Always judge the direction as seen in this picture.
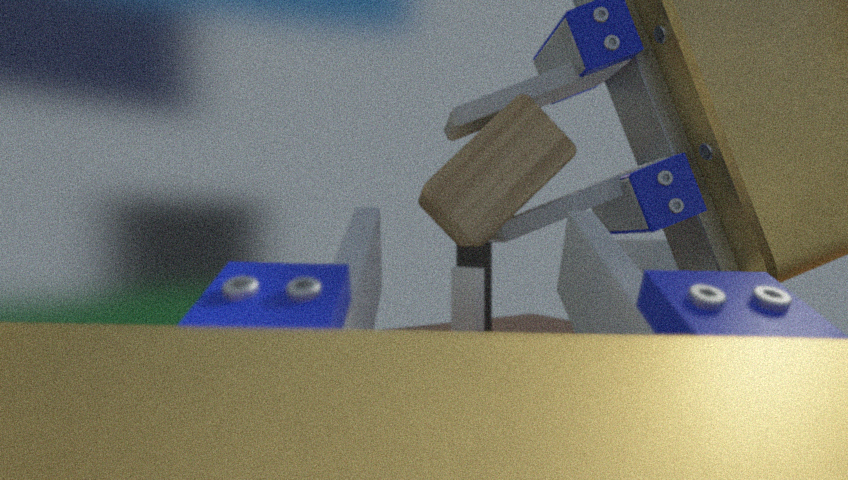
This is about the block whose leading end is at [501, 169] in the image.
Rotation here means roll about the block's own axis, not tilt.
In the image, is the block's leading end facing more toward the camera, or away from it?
Toward

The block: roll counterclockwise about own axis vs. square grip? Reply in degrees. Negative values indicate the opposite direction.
+22
